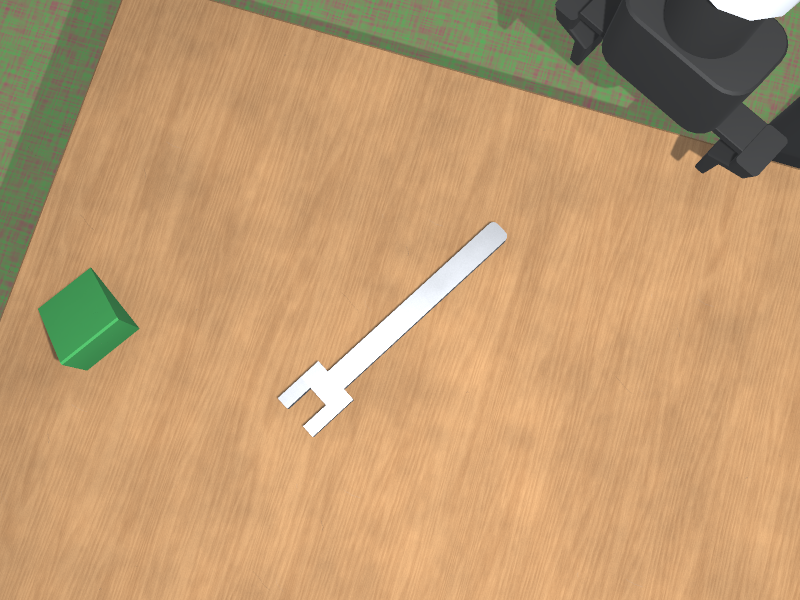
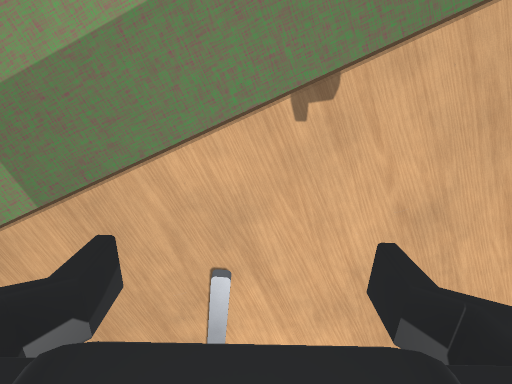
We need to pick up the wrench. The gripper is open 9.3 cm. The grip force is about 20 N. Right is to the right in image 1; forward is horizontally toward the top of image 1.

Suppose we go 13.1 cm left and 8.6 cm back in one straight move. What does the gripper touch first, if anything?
Nothing
